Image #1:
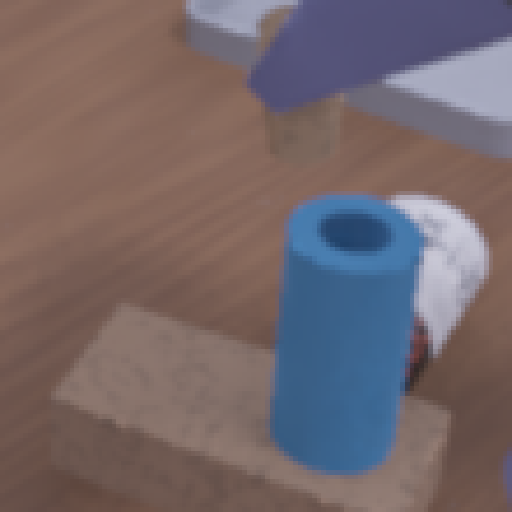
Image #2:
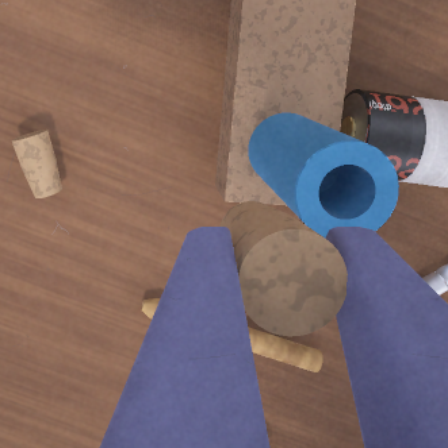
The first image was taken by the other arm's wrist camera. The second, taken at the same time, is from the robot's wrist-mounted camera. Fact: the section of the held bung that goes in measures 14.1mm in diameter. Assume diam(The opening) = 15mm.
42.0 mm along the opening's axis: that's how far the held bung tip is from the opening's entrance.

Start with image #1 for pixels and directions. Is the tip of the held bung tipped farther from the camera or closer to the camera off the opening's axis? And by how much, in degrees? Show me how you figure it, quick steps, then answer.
If it were straight, the held bung would be seen about 56° from end-on
It's seen about 58° from end-on
Its rear end leans 58 - 56 = 2° farther from the camera, so its tip points closer to the camera
So: 2° closer
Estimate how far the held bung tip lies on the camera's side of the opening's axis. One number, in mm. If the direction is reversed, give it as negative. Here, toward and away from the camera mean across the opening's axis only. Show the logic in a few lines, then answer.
Image #1: tip at [302, 148], opening at [355, 232]
Image #2: tip at [250, 231], opening at [347, 192]
Let g be the gap along the axis, d the offset away from image #1's camera, and s the offset to the right in image #1
s ≈ -11.3 mm
In image #1 it looks 13.7 mm out along the axis: 0.8 g + 0.6 d + 0.01 s = 13.7
In image #2 it looks 15.9 mm across the axis (down is positive): -0.72 d + 0.69 s = 15.9
Solving: g = 42.0 mm, d = -32.9 mm
So: 32.9
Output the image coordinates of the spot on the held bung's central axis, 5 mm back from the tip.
[302, 124]
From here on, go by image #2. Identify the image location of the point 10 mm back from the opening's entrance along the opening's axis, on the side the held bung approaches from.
[363, 203]
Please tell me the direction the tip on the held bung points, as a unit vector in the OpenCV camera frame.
[-0.01, -0.08, 1.00]
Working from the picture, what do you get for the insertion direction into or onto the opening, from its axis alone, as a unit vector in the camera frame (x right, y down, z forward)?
[0.00, -0.15, 0.99]
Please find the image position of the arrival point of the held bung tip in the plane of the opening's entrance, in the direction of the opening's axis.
[215, 175]
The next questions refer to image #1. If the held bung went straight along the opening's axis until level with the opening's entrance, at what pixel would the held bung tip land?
[285, 326]
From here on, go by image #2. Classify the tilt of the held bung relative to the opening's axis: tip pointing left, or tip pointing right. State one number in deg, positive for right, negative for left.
-1
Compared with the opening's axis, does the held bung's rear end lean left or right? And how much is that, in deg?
1° right
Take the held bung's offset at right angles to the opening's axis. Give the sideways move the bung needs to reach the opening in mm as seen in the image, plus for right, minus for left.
+34.6 mm
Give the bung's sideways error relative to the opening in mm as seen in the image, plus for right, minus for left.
-34.6 mm
